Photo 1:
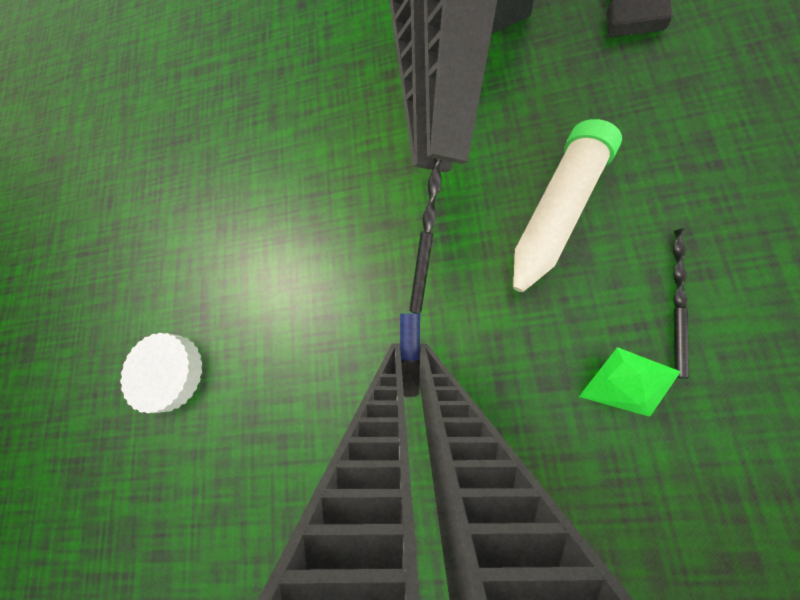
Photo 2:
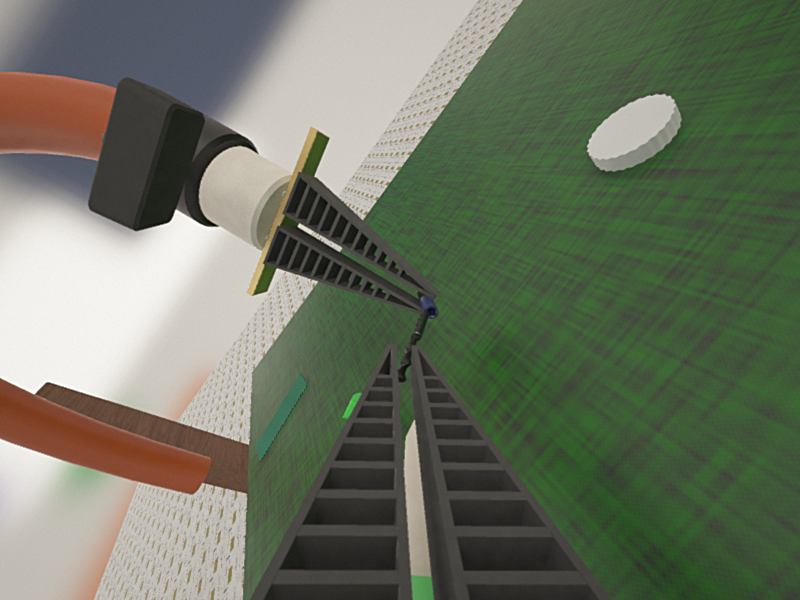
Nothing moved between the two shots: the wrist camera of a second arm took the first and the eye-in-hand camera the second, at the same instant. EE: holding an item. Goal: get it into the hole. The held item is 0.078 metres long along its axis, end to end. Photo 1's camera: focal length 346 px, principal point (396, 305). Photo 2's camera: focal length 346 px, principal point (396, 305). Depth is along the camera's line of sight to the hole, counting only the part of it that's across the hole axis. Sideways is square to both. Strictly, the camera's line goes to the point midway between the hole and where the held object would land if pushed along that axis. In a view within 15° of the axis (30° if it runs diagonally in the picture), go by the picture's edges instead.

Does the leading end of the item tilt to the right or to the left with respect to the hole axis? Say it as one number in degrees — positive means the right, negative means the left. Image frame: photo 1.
-7.5

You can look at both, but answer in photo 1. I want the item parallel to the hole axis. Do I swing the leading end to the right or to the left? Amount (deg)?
Right, 7.5°

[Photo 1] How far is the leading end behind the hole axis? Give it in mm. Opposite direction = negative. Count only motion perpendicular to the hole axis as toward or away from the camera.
-3.2

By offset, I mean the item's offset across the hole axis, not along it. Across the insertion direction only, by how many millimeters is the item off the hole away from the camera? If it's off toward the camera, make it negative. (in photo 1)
-3.2 mm

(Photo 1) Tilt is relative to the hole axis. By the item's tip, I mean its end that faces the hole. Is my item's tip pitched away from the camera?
Yes.

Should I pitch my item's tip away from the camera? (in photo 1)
No.

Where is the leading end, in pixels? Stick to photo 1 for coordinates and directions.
(415, 312)

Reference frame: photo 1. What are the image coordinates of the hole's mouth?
(410, 313)

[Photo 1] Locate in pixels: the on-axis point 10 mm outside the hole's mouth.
(410, 291)

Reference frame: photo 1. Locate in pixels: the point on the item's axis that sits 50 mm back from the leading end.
(432, 195)

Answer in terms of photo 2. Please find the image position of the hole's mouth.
(431, 312)

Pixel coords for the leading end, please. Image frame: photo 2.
(425, 313)

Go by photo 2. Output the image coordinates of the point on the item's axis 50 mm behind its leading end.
(411, 349)

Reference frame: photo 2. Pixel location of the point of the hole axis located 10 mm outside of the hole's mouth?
(433, 318)

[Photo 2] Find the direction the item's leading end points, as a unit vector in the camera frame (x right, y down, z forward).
[0.22, -0.34, 0.92]

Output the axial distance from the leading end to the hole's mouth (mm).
0.8 mm

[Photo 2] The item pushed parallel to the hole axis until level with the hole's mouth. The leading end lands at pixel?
(425, 312)

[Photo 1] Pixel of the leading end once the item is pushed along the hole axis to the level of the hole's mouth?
(415, 313)

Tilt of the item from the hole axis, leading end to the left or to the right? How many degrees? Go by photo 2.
Right, 14.5°

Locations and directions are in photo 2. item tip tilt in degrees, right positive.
14.5

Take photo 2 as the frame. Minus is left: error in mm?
-3.7 mm

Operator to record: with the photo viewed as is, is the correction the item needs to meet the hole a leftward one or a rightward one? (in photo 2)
Rightward
